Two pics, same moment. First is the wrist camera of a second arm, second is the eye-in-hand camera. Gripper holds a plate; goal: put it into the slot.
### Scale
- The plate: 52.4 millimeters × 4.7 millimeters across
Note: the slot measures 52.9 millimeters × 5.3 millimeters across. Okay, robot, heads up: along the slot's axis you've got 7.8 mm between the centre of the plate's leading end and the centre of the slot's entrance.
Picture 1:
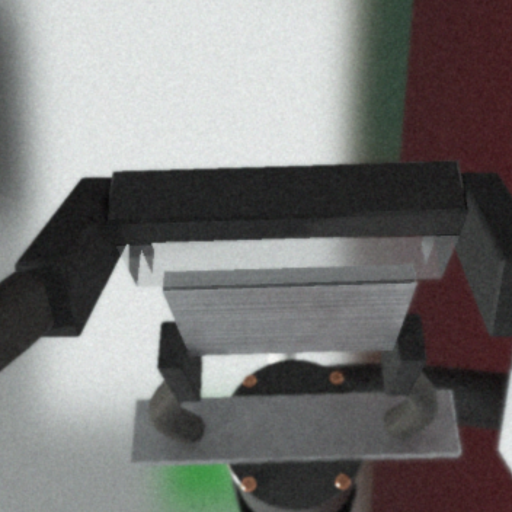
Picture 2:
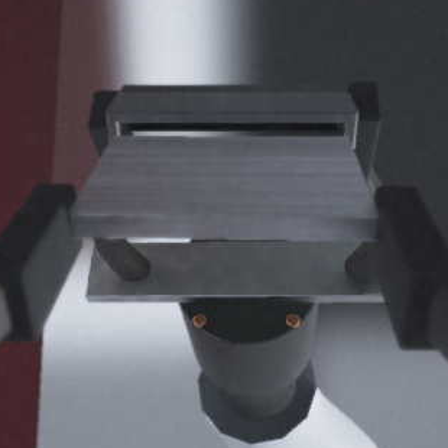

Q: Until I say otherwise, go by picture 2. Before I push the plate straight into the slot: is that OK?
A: Yes. It's lined up and straight, so guide it straight in.

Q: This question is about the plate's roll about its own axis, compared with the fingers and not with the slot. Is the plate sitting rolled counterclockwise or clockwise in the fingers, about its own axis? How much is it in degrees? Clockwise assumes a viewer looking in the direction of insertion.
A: 0°
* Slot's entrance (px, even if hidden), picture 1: (288, 259)
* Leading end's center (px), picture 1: (289, 277)
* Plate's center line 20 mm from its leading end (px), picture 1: (290, 315)
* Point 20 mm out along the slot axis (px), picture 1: (289, 302)
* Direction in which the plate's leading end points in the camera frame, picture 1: [-0.02, -0.51, -0.86]
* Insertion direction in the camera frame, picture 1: [-0.02, -0.51, -0.86]
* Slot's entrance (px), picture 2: (230, 134)
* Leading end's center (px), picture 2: (229, 146)
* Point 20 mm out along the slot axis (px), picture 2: (227, 167)
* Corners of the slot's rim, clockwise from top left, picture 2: (118, 123), (345, 123), (343, 145), (120, 144)
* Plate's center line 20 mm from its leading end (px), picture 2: (226, 182)
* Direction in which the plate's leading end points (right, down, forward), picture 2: [0.05, -0.51, 0.86]
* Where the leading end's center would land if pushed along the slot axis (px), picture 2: (230, 134)
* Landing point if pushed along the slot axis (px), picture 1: (288, 259)
